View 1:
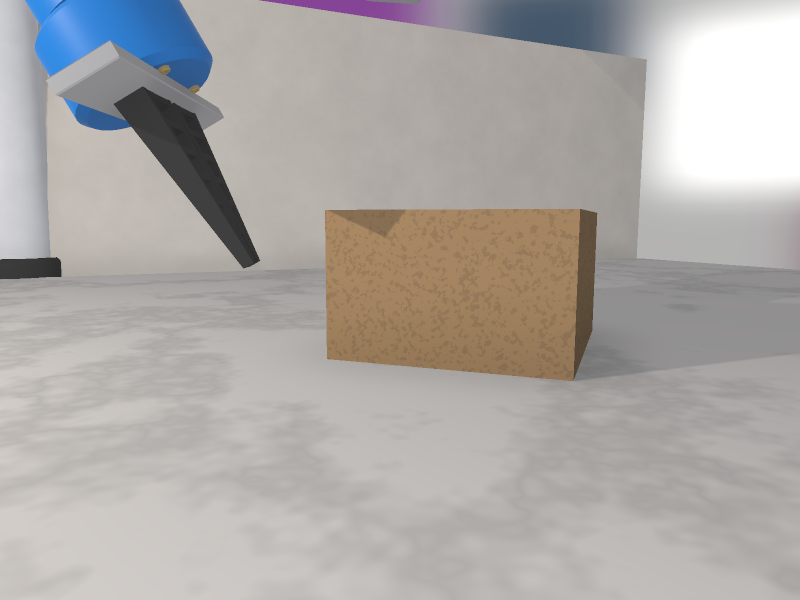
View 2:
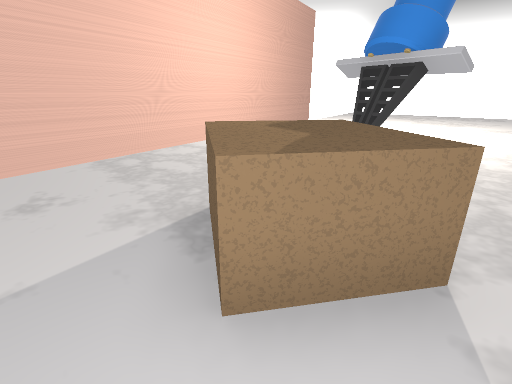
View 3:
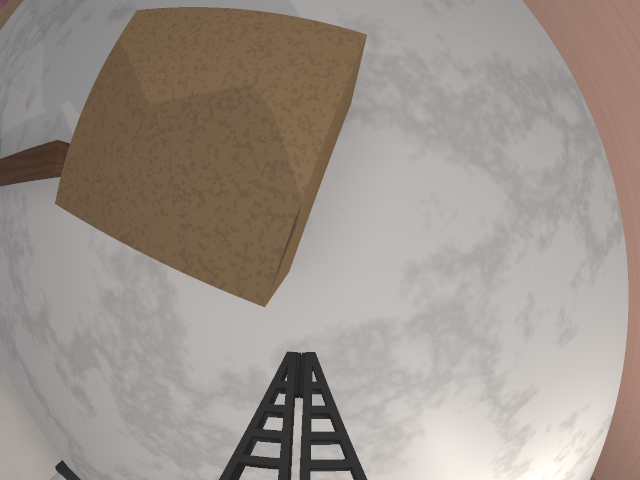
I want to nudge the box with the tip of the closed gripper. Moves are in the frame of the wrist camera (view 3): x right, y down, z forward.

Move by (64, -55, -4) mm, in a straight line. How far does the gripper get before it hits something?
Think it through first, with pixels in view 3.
Path of the gripper's tip: (301, 354) to (450, 227)
Height above the table: 42 mm to 42 mm
Nothing is in the way.
Answer: All the way

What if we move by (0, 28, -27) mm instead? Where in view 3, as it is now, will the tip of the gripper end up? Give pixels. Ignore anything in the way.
(299, 442)

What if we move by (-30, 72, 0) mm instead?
(250, 461)
